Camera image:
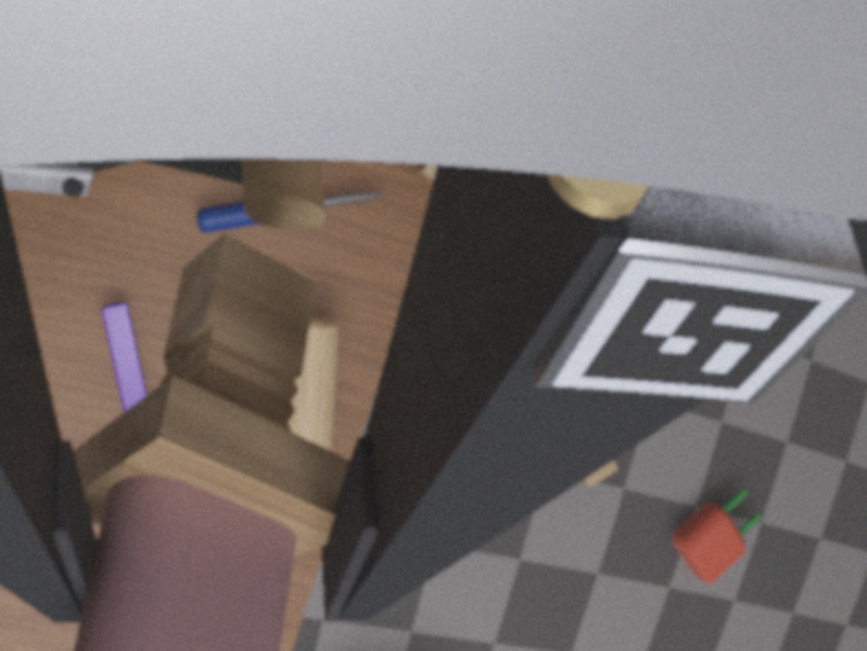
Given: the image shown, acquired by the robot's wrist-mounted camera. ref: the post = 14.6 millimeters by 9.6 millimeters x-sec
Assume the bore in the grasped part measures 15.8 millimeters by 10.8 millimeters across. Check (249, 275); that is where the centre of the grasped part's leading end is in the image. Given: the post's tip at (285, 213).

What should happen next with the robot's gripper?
Swing the grasped part's tail end 10° right and 4° away from the camera, pivoting on its leading end. Twist it 17° counterclockwise, as seen from its tail end. Shift the grasped part 7 mm right and 3 mm away from the camera. Then guide it straight on.

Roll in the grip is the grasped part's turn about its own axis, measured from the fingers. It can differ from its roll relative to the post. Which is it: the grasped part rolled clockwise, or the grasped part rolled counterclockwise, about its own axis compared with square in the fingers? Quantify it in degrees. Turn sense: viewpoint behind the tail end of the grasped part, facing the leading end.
32° clockwise

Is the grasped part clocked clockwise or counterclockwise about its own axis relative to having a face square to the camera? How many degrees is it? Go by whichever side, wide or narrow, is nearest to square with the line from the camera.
28° clockwise
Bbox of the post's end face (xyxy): [244, 196, 325, 230]
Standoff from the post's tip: 15 mm
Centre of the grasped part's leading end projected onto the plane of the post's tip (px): (245, 206)
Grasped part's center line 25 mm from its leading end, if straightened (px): (254, 405)
